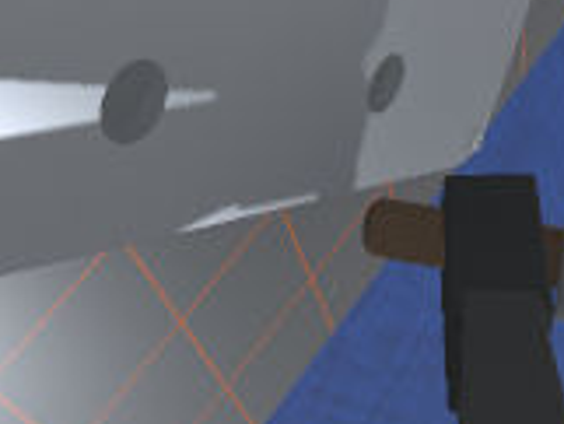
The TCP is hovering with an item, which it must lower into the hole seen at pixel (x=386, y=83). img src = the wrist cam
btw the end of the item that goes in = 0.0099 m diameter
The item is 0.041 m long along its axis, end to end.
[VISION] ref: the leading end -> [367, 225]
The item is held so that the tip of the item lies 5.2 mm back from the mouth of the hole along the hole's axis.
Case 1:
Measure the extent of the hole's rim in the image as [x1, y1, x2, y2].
[367, 53, 404, 113]
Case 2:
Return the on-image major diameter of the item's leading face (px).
41
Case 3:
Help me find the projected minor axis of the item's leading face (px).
9
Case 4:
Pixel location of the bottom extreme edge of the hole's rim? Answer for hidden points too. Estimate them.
[372, 113]
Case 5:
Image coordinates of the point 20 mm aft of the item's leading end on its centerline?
[487, 246]
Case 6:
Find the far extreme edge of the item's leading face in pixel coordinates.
[372, 227]
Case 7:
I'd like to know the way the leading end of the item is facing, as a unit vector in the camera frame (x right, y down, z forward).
[-0.97, -0.17, 0.18]
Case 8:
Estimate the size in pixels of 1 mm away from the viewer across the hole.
2.9
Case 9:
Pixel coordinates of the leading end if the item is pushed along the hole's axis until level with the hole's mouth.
[342, 212]
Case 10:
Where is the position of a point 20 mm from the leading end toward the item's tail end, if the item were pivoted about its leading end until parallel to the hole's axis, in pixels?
[470, 277]
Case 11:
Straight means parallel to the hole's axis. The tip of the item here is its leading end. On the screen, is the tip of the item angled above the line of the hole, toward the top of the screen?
No
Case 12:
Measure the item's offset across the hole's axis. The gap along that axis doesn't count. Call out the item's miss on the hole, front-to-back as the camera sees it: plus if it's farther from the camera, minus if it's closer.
+5.2 mm
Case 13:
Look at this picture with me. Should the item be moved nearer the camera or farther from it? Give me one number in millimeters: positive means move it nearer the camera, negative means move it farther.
+5.2 mm
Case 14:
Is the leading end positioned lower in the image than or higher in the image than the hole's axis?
lower
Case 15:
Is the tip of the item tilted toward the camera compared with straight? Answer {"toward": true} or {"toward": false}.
{"toward": true}
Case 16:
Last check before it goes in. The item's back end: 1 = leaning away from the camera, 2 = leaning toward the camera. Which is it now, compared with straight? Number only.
1
